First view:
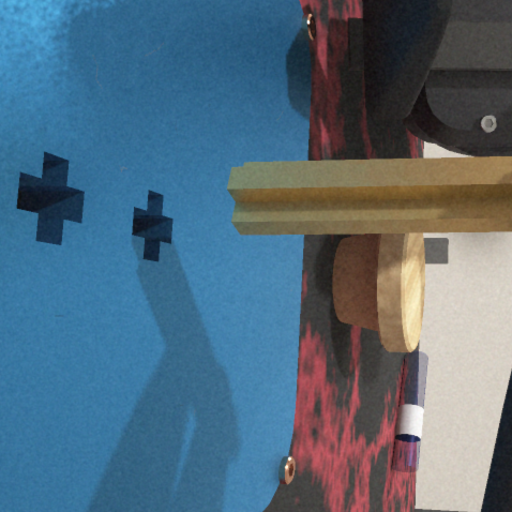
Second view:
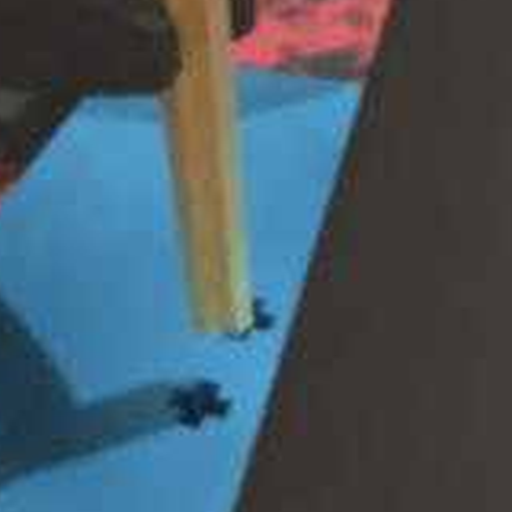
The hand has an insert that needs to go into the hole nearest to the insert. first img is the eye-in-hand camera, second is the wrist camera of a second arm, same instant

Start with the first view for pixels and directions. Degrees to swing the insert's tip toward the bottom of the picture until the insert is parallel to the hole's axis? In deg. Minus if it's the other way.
-1
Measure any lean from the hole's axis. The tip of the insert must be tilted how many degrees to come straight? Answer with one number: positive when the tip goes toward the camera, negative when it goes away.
-2°
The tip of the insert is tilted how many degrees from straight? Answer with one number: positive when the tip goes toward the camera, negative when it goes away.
+2°
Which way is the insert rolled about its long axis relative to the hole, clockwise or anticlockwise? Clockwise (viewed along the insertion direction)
Clockwise
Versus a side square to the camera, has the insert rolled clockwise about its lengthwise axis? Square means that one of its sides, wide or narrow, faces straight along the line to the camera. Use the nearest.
Yes
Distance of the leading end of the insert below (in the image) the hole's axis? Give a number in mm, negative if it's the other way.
-3.2
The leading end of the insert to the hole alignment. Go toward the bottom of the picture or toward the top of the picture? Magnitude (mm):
3.2 mm down
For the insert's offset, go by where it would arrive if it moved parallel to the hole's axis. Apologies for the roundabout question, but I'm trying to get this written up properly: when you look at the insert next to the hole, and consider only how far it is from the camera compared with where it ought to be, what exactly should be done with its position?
Move it farther from the camera
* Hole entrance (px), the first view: (153, 226)
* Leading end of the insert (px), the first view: (242, 198)
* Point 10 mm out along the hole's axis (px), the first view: (236, 227)
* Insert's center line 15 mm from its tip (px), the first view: (379, 196)
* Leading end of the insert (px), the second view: (220, 315)
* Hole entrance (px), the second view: (198, 403)
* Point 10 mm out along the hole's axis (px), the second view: (190, 345)
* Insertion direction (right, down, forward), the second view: [0.06, 0.69, 0.73]
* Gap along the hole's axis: 12.2 mm
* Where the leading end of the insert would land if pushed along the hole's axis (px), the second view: (229, 386)
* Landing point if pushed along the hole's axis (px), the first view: (136, 197)
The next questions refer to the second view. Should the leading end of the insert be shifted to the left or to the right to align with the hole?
Left
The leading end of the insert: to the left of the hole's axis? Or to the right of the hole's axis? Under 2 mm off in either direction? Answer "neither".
Right
